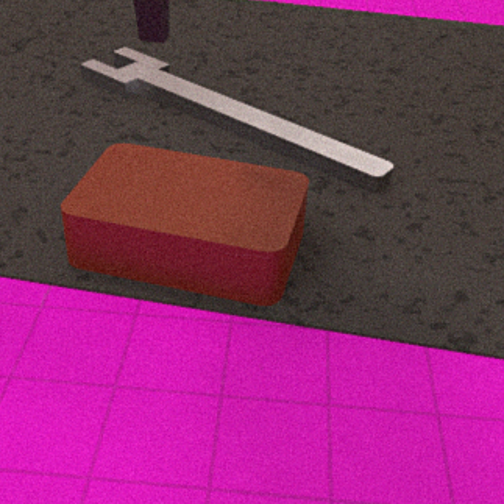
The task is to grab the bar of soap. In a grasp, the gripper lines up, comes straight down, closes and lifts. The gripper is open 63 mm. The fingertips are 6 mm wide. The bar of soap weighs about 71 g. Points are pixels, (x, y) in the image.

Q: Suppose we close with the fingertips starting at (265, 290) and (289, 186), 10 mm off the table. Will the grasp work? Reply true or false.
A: true
